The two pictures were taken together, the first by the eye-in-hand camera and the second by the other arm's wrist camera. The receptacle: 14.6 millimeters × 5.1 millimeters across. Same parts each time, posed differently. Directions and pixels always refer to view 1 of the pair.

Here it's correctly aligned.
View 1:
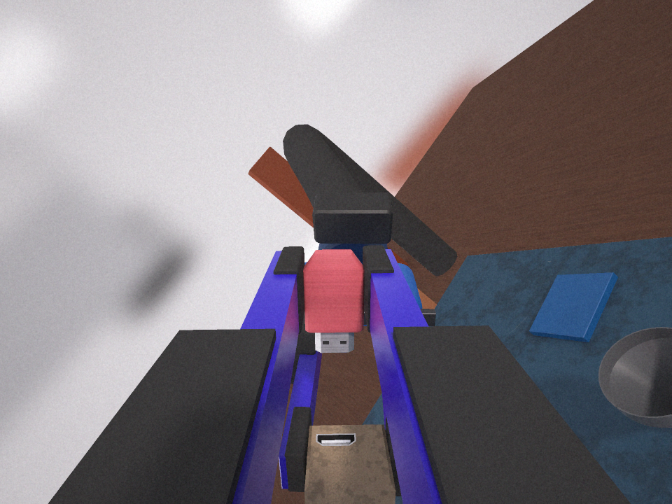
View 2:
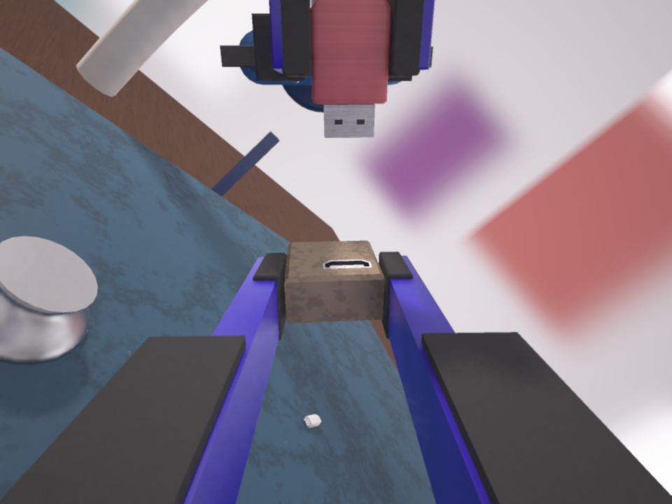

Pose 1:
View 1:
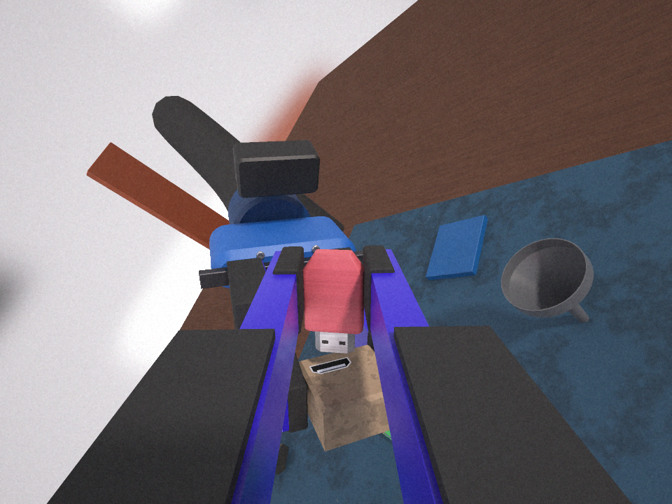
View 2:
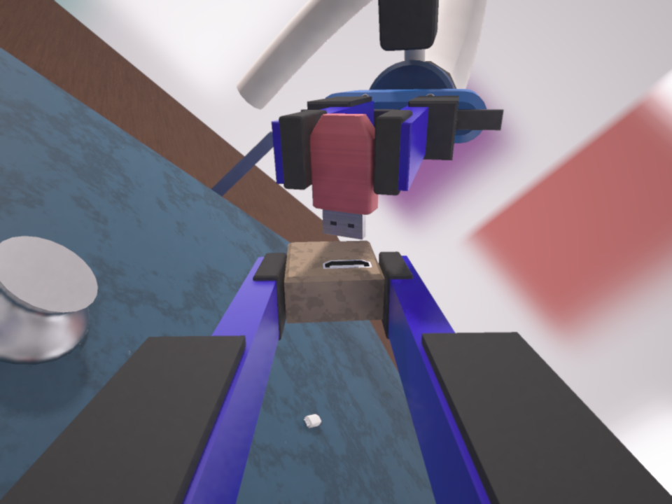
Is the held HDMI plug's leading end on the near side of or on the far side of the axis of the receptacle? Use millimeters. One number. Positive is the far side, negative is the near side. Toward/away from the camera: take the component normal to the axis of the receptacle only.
-3.1
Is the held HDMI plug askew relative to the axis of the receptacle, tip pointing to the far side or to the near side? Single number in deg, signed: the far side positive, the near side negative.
-1
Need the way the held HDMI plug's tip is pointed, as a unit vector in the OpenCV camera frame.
[0.01, 0.95, 0.30]
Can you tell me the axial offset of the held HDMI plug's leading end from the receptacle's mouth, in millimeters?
9.0 mm
